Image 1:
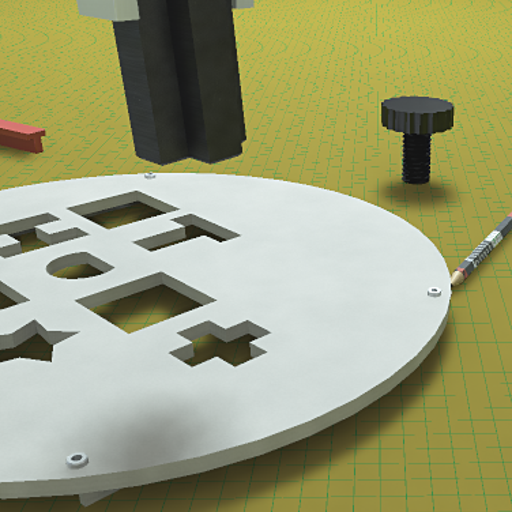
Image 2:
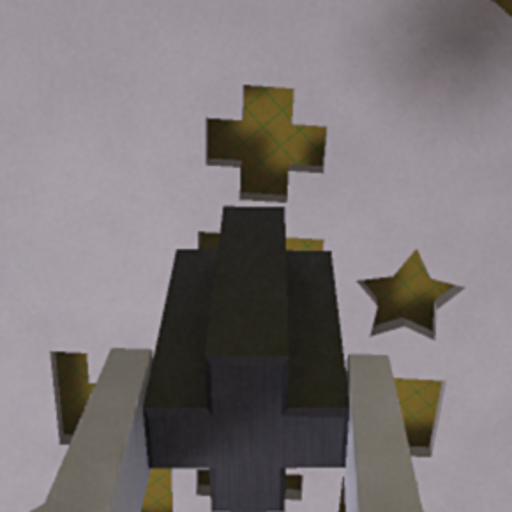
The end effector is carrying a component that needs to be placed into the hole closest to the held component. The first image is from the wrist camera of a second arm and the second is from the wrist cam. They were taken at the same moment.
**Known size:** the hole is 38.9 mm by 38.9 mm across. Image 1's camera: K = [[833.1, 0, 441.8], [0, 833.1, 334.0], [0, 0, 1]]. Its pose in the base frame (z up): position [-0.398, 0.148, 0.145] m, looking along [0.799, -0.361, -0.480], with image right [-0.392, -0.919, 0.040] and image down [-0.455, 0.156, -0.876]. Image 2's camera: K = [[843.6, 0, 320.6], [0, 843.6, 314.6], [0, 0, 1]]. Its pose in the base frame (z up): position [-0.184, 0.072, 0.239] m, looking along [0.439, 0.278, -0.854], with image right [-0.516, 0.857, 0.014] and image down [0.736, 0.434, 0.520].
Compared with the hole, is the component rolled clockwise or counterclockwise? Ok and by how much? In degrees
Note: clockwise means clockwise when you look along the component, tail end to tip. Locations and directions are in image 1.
counterclockwise, 2°
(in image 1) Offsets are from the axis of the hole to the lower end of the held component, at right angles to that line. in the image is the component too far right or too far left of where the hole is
too far left
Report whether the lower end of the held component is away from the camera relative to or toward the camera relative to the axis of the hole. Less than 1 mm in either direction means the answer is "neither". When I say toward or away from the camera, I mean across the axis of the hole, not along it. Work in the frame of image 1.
away
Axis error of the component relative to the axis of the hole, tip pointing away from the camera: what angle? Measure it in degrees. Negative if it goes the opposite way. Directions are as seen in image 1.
0
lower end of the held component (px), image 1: (193, 150)
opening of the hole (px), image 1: (221, 342)
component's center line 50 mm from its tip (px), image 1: (172, 3)
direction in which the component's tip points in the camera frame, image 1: [-0.01, 0.87, 0.50]
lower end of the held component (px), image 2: (254, 273)
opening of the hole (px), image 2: (265, 146)
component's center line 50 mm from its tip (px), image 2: (249, 398)
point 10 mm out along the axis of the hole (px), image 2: (264, 157)
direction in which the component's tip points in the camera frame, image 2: [-0.05, -0.53, 0.85]
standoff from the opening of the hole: 78 mm
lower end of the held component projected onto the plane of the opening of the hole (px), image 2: (267, 159)
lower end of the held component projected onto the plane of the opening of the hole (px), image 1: (213, 339)
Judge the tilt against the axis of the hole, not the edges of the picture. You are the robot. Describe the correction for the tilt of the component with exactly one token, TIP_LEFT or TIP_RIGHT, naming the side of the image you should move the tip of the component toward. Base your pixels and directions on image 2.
TIP_RIGHT
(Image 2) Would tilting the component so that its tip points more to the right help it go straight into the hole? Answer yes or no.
yes
